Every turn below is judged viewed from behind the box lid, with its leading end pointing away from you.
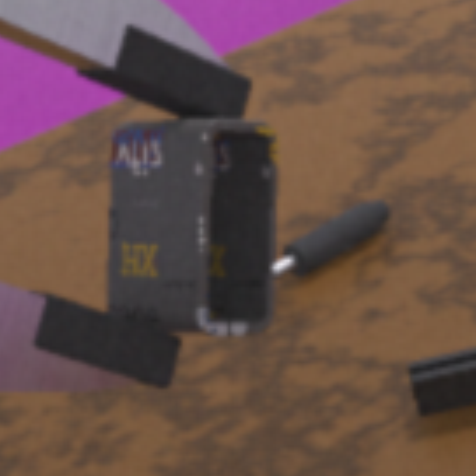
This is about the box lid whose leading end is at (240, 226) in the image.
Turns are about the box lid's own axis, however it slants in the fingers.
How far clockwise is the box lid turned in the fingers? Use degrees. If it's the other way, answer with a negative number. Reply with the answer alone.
16
